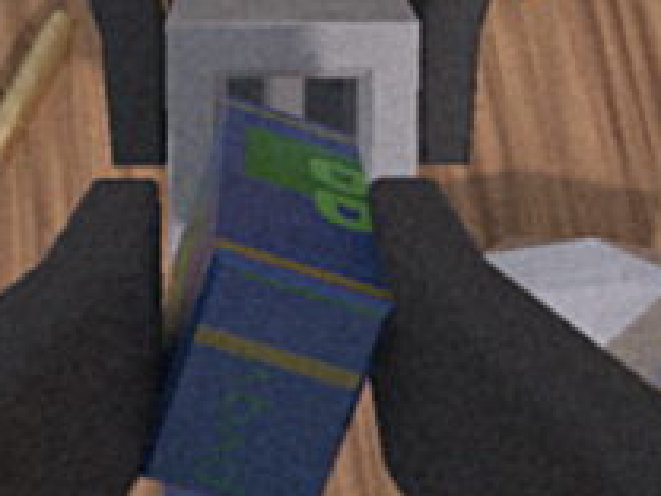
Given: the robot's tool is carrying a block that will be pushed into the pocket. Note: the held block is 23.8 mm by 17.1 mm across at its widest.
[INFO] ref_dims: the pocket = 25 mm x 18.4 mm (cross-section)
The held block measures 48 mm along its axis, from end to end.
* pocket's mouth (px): [293, 167]
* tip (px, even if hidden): [263, 194]
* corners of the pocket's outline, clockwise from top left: [226, 82], [359, 81], [357, 249], [228, 250]
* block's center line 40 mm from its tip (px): [263, 352]
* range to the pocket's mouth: 16.4 cm
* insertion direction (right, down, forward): [0.00, -0.19, 0.98]
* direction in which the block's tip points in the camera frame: [0.02, -0.19, 0.98]
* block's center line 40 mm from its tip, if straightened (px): [269, 351]
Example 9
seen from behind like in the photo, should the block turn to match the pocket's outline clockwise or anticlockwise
anticlockwise
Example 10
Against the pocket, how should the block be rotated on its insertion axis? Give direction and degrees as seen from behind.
Anticlockwise 19°
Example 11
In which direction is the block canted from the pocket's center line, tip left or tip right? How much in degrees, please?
right, 1°
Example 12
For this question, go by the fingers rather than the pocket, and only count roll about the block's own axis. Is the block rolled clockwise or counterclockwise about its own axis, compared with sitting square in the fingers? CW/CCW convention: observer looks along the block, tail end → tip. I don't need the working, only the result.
clockwise
